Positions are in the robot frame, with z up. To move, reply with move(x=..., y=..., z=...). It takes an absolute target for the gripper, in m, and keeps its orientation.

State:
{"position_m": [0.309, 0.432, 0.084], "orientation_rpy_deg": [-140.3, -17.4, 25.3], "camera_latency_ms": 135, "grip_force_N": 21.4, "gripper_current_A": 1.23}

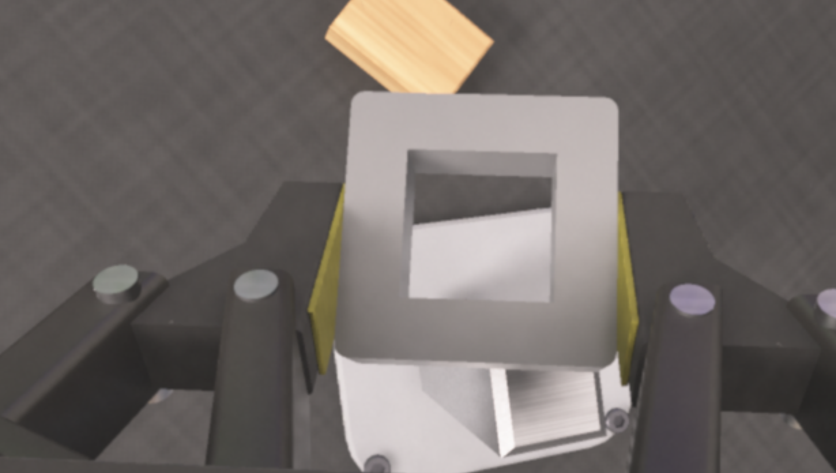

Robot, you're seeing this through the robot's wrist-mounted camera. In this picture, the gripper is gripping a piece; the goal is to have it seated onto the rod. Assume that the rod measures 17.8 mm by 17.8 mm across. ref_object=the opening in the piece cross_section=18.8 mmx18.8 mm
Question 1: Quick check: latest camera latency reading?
135 ms
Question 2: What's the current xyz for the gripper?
[0.309, 0.432, 0.084]
